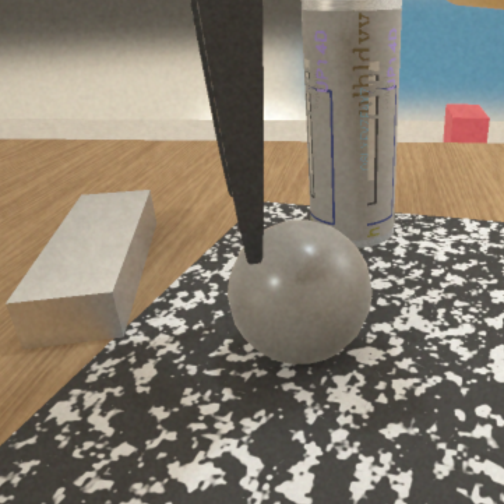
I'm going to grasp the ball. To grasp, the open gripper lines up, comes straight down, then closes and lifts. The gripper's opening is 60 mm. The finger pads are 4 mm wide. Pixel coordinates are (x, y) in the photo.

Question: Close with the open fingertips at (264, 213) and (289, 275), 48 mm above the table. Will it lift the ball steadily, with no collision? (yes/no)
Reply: no
